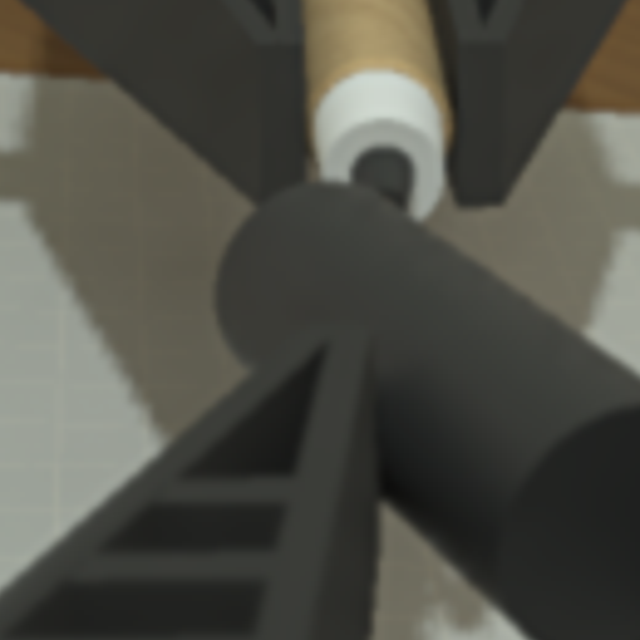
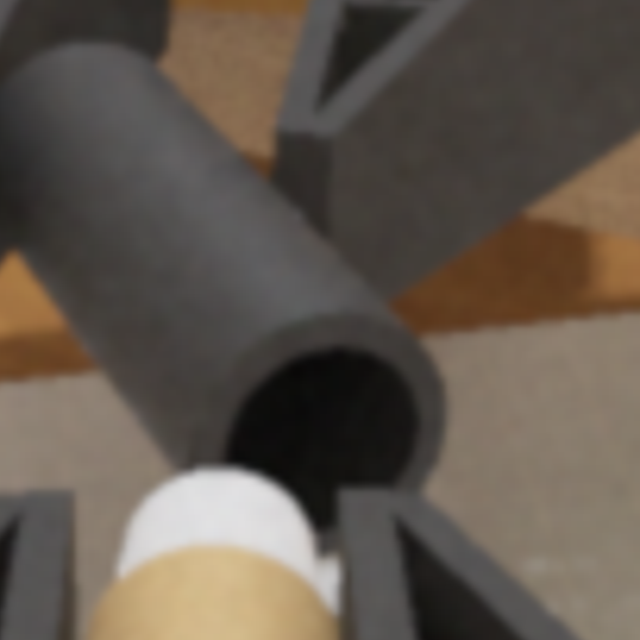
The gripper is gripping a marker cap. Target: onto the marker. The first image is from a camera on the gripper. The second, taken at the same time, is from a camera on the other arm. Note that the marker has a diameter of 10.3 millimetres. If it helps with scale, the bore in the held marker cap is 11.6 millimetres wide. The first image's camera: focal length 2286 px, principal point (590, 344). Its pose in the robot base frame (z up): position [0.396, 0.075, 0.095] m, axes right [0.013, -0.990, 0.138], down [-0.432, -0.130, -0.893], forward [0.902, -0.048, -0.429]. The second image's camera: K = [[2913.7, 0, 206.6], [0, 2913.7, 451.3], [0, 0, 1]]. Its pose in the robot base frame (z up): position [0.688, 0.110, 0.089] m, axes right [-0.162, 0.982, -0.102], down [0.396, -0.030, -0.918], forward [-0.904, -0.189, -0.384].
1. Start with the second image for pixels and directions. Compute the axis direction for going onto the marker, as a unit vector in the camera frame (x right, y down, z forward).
[-0.03, 0.41, -0.91]
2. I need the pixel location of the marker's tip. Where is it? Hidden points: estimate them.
(221, 500)
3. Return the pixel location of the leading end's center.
(322, 441)
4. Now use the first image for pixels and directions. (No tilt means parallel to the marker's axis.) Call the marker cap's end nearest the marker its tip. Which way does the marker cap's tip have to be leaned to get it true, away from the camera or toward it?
Toward
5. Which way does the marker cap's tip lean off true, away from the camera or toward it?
Away
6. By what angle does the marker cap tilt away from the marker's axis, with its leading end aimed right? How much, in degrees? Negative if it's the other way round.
-21
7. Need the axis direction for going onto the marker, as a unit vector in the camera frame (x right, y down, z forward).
[-0.12, -0.42, 0.90]
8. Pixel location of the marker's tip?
(387, 207)
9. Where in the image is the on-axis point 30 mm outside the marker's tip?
(407, 386)
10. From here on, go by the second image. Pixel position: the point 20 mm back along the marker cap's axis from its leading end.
(201, 295)
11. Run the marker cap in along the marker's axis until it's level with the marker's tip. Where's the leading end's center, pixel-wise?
(324, 526)
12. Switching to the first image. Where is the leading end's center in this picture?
(317, 284)
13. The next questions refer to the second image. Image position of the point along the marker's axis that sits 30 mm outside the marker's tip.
(232, 290)
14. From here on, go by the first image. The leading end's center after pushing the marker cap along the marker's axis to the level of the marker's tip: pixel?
(315, 226)
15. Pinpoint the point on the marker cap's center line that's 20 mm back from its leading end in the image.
(436, 382)
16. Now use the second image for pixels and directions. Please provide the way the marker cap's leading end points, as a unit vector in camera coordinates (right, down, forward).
[0.33, 0.45, -0.83]
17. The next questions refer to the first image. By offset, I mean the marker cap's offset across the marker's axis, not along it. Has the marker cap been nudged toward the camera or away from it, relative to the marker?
Away from it
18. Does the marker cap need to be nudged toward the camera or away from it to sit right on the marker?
Toward it
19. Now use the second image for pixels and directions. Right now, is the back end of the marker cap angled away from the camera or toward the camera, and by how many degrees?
Toward the camera, 4 degrees
